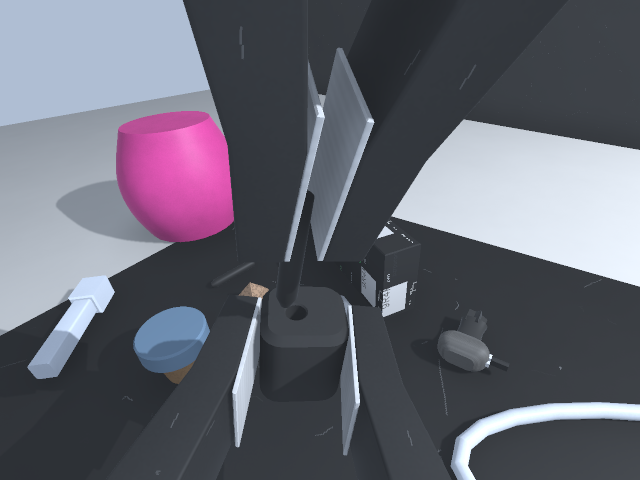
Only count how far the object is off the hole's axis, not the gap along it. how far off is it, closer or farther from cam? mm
closer, 4 mm

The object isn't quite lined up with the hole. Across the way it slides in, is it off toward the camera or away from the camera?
toward

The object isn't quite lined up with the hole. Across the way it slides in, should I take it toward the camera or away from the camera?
away

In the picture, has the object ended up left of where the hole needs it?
Yes

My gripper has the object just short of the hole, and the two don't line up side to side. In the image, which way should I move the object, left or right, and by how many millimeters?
Right, 3 mm

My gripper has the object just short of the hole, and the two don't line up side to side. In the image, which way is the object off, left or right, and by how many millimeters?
Left, 3 mm

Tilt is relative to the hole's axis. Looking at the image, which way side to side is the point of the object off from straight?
Left

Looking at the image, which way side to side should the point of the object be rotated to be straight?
Right

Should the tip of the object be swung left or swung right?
It should be swung right.

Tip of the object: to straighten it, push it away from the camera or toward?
Toward

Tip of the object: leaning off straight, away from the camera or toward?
Away
